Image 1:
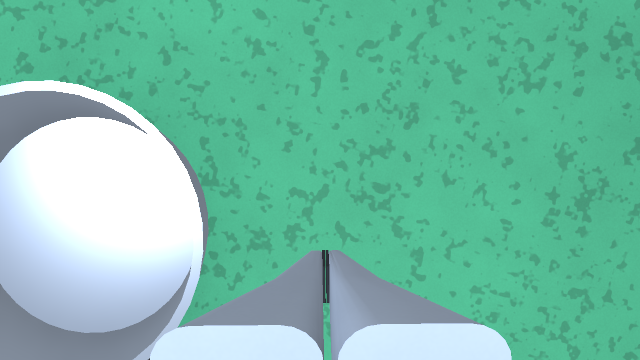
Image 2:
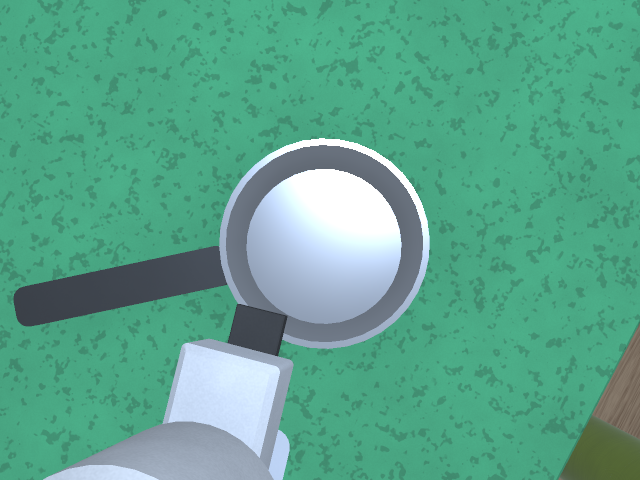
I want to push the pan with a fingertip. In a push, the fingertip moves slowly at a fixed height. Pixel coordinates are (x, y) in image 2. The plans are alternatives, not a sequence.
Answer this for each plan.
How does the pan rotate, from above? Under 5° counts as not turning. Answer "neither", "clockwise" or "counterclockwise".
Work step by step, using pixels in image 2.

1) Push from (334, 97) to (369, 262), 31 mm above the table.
Center of mass: (306, 248)
Looking along the push, its line passes 33 mm left of the center of mass.
Pushing on the left turns it clockwise.
Answer: clockwise

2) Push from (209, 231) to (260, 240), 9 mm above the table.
Center of mass: (306, 248)
The line of the push goes through the center of mass.
That leaves almost no lever to turn it.
Answer: neither
